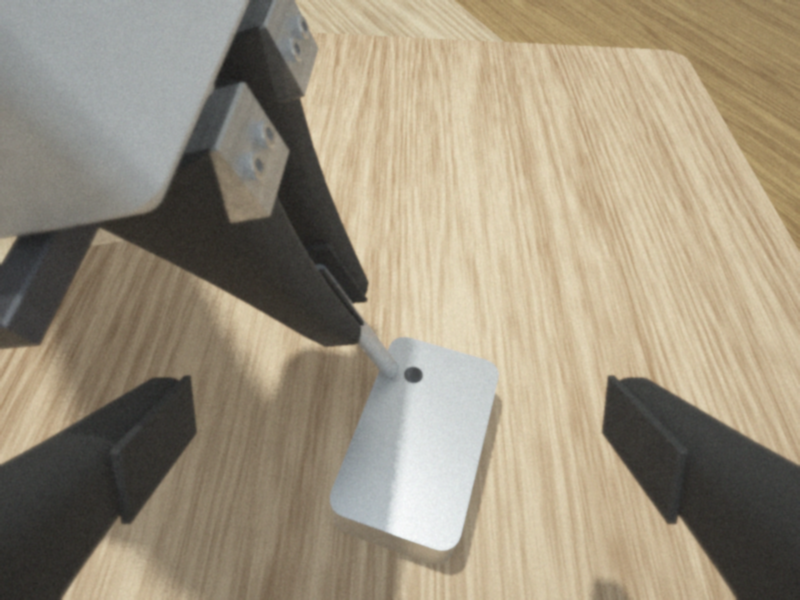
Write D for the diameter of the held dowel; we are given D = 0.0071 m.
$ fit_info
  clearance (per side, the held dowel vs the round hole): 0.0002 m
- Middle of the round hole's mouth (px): (413, 374)
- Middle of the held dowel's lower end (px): (390, 369)
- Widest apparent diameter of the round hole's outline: 19 px
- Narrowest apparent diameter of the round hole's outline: 17 px
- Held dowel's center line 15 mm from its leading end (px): (376, 351)
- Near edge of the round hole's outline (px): (413, 383)
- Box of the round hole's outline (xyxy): [403, 366, 423, 383]
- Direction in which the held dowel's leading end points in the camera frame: [0.32, 0.53, 0.78]
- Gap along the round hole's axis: 1.4 mm
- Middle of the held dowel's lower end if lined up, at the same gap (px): (413, 373)
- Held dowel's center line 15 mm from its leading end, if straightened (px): (391, 348)
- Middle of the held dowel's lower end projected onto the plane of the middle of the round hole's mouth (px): (390, 371)
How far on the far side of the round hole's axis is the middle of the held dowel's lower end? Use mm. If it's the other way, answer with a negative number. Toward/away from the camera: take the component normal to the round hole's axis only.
0.7
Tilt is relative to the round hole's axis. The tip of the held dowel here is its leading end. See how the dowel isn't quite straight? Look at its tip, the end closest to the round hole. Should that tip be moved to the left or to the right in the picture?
Left
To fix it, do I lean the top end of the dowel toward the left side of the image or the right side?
Right side
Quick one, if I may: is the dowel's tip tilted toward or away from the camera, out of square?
Away
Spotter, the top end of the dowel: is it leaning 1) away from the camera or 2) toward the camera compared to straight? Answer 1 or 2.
2
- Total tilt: 21.4°
